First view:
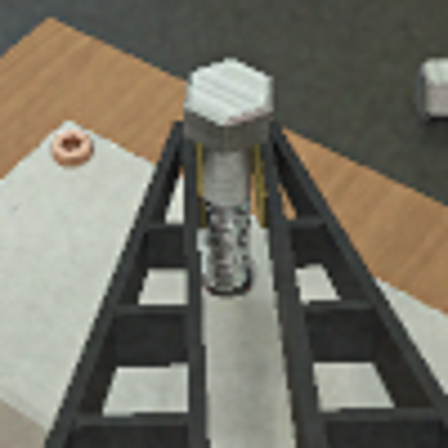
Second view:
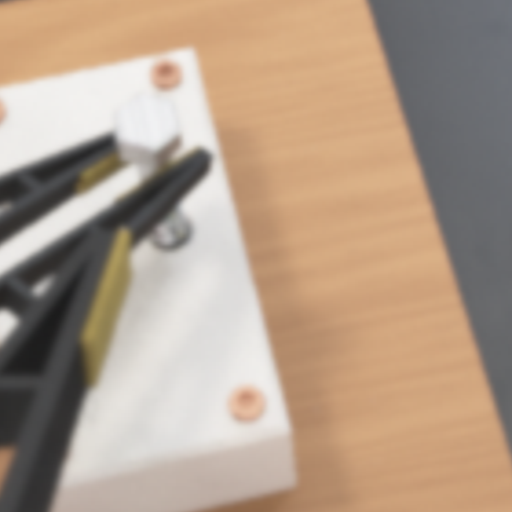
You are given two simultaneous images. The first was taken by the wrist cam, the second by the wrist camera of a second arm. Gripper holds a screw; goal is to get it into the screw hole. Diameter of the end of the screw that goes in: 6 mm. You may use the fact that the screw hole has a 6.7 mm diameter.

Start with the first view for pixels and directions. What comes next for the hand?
It's lined up and straight, so slide it straight in.
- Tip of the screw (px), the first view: (225, 272)
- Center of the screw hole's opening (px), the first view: (227, 273)
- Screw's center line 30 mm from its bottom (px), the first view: (228, 102)
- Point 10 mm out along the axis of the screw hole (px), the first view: (227, 221)
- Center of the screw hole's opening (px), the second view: (170, 230)
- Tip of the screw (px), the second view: (168, 229)
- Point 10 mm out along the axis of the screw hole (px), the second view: (163, 199)
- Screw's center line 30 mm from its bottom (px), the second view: (147, 128)
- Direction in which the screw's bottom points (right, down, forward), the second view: [-0.02, 0.49, 0.87]
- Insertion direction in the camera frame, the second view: [-0.02, 0.49, 0.87]
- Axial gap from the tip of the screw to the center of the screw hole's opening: 0.2 mm
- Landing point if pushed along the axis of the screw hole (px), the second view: (168, 230)
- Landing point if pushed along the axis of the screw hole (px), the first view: (225, 273)
